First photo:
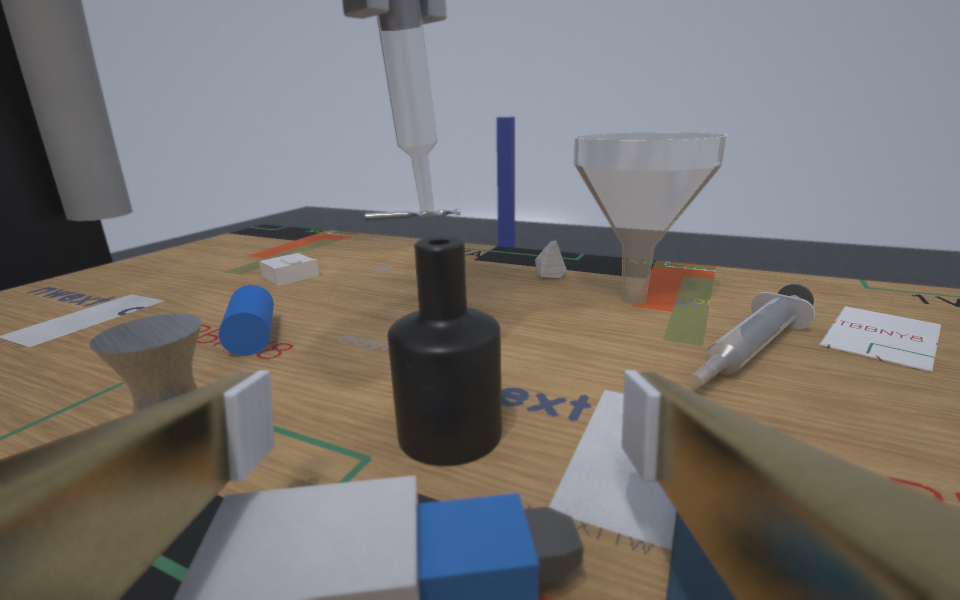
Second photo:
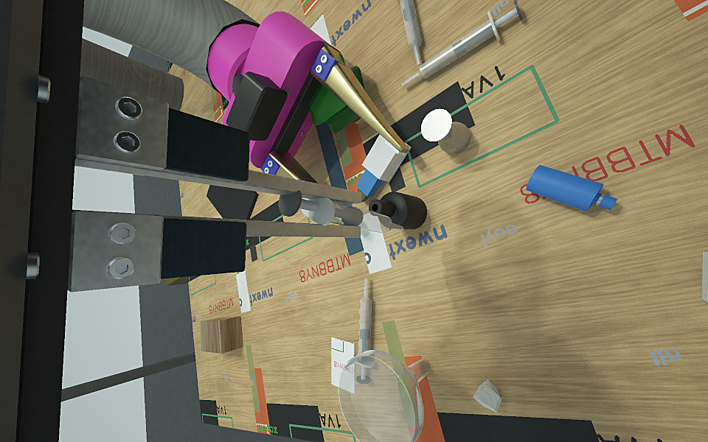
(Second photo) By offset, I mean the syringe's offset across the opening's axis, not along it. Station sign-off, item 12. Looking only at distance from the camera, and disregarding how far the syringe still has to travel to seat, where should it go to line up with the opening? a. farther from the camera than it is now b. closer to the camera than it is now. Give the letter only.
a

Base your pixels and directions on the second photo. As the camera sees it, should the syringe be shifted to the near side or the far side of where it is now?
the far side

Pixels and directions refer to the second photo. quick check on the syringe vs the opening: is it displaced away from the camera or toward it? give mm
toward the camera, 22.7 mm

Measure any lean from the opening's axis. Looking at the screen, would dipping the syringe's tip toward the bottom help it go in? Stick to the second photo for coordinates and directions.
No

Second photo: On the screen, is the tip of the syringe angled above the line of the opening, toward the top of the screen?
No

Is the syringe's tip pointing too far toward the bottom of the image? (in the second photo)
Yes

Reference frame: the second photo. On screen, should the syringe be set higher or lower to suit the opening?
higher

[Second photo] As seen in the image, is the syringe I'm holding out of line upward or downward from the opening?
downward

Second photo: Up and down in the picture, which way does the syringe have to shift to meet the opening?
Up
